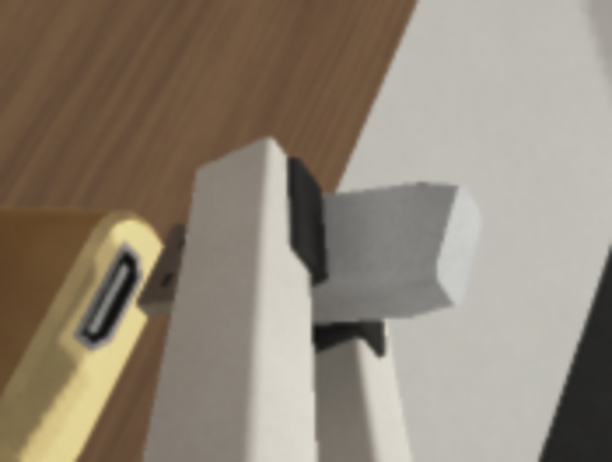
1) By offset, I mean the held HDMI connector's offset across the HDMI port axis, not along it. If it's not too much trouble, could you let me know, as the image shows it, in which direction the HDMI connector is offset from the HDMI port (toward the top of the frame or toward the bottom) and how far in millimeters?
Toward the top of the frame, 4 mm
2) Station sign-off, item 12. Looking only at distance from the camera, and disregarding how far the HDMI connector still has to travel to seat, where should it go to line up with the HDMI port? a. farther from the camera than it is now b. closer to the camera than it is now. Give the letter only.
a
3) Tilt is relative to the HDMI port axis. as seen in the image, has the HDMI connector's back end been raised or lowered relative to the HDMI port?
it's been raised.
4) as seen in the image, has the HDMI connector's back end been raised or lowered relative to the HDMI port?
it's been raised.
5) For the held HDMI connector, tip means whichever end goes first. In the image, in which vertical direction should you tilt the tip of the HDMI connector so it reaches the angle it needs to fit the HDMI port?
Up
